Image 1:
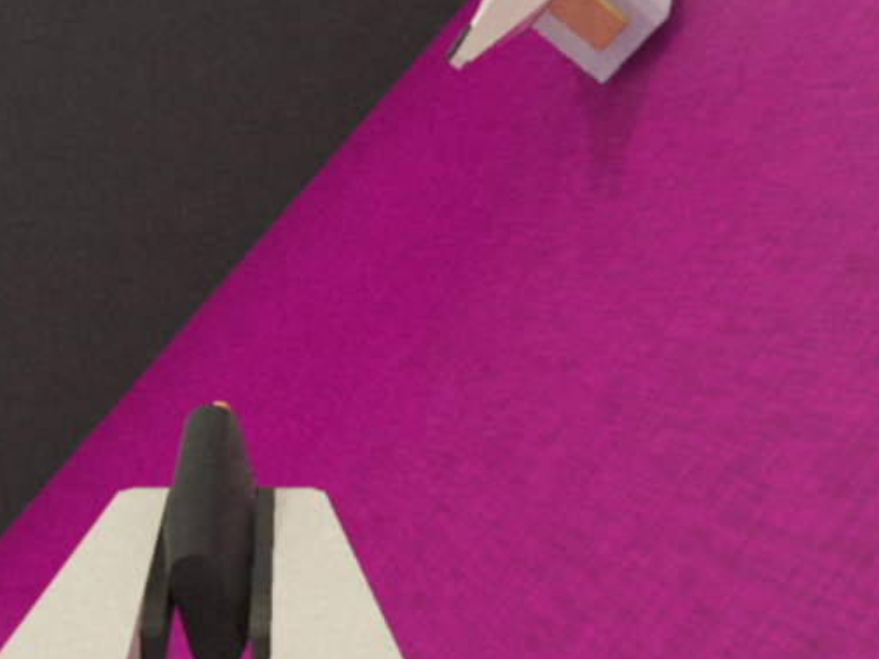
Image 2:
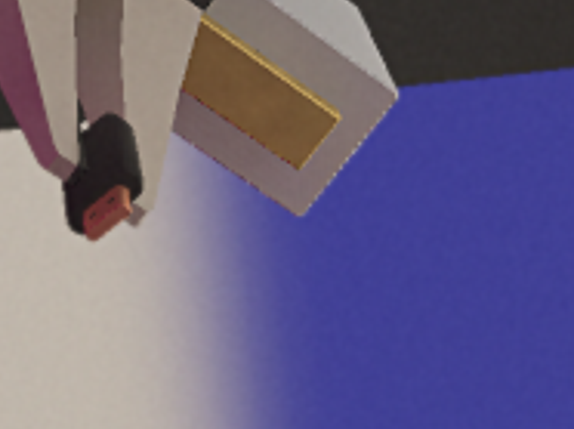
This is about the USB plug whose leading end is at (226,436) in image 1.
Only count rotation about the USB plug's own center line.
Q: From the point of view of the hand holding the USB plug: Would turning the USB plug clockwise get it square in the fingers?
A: Yes

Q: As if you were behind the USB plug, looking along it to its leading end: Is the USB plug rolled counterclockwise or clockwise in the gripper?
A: Counterclockwise
